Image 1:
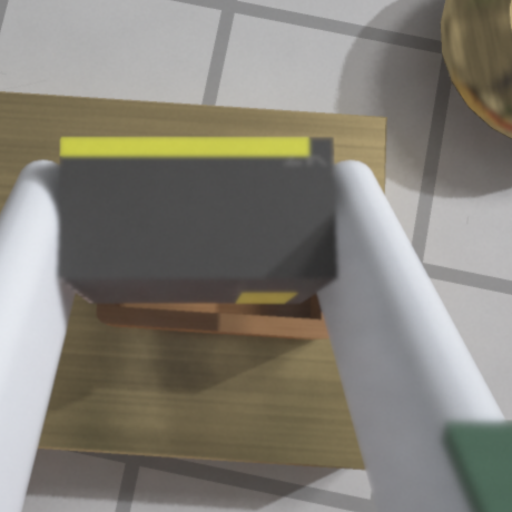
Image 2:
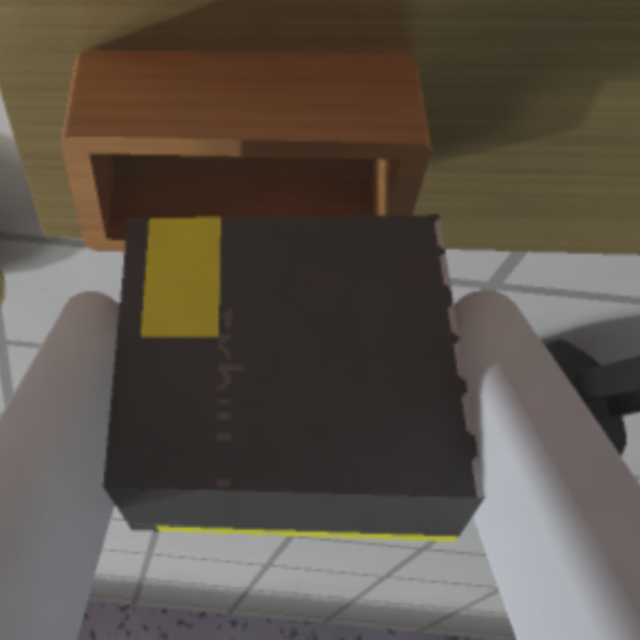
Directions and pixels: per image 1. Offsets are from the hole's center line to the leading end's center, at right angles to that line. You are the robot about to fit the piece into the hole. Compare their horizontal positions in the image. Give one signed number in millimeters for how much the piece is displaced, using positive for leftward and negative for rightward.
+5.1 mm
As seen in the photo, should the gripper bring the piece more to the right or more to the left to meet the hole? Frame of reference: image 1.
It should bring it more to the right.
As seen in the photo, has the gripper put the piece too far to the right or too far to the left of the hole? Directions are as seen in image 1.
It has put it too far to the left.
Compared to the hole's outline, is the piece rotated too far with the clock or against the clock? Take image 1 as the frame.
against
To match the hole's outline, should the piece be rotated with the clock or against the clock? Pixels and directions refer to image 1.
with
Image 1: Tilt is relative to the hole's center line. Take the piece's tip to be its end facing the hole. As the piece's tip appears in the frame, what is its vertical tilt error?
Tip tilted down
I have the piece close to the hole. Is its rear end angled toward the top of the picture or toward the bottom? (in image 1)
Top
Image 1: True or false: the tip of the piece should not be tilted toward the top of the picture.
False
